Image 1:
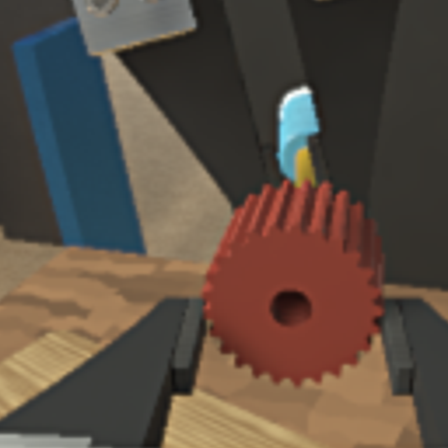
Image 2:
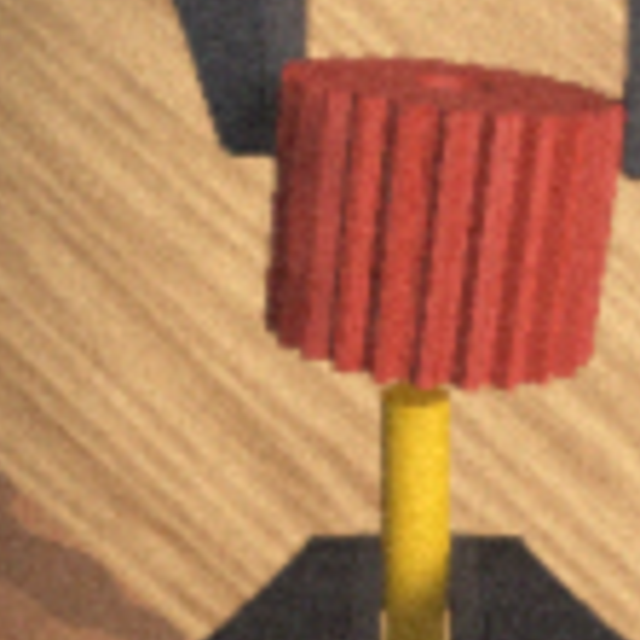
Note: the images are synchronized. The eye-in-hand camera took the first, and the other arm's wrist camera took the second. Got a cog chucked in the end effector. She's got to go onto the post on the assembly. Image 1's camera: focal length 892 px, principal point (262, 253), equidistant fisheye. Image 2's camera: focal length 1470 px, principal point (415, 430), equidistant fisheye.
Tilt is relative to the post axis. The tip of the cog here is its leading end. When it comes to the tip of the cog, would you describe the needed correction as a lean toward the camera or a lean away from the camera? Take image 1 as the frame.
Away
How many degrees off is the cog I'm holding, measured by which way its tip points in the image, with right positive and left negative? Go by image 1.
6°
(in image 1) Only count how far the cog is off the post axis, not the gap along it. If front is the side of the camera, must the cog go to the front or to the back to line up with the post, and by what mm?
To the back, 4.0 mm.
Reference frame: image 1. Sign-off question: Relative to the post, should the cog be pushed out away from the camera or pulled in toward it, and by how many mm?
Out away from the camera, 4.0 mm
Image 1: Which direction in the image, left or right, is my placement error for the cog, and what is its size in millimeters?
Left, 1.7 mm
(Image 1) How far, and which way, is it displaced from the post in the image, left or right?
1.7 mm left
